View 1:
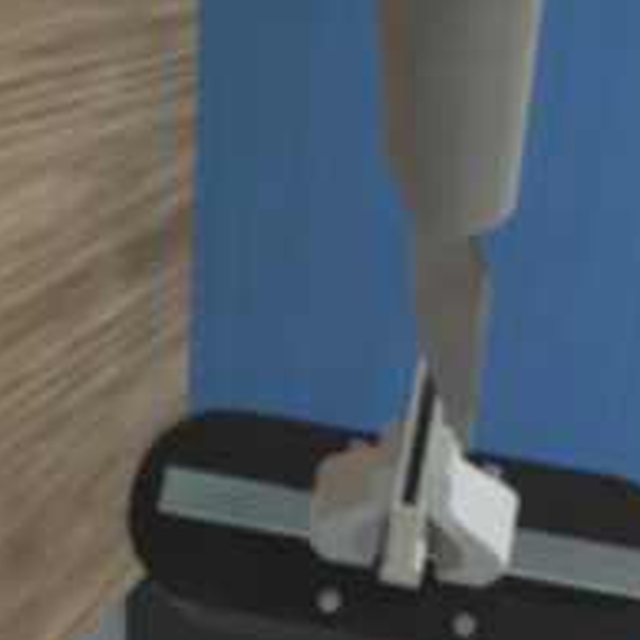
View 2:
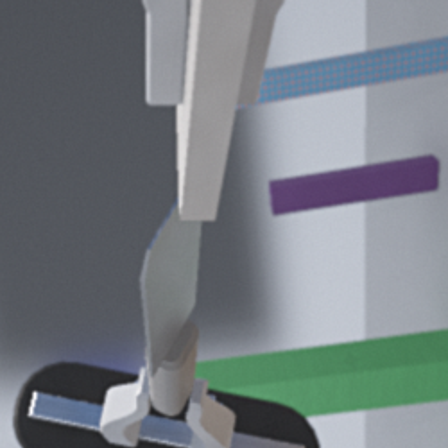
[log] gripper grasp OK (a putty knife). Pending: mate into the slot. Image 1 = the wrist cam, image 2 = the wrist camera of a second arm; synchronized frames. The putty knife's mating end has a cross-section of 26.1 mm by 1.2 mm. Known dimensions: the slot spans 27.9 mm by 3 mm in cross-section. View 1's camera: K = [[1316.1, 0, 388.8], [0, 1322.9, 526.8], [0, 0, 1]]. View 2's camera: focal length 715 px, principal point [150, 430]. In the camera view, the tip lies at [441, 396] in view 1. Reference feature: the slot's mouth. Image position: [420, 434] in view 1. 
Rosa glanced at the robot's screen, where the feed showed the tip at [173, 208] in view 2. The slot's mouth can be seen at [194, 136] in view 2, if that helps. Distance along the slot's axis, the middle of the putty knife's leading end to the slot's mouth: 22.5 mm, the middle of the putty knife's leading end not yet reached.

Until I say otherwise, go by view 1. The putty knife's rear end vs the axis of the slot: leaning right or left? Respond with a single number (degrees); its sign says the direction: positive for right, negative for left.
-2.1
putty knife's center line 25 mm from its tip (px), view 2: [172, 265]
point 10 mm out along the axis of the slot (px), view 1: [422, 417]
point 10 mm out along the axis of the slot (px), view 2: [191, 171]
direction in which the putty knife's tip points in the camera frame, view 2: [-0.03, -0.22, -0.97]
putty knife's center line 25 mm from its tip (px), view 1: [443, 340]
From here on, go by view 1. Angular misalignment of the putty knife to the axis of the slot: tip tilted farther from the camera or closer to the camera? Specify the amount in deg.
0.2° closer
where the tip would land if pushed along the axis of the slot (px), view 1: [435, 437]
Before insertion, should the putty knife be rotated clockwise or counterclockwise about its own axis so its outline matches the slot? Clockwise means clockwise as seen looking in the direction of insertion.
clockwise
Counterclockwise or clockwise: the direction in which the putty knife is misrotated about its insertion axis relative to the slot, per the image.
counterclockwise
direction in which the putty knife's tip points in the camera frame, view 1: [0.03, 0.24, 0.97]
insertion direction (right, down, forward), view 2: [0.01, -0.23, -0.97]
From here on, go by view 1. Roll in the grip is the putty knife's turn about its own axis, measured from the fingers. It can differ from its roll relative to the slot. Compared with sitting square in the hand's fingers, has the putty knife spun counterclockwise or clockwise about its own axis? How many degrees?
17.1° counterclockwise
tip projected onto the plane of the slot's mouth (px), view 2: [178, 136]
